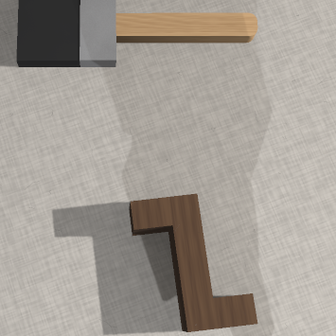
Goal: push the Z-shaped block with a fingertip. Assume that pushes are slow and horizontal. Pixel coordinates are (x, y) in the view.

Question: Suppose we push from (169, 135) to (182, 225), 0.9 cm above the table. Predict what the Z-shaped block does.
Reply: It slides along with almost no turn.
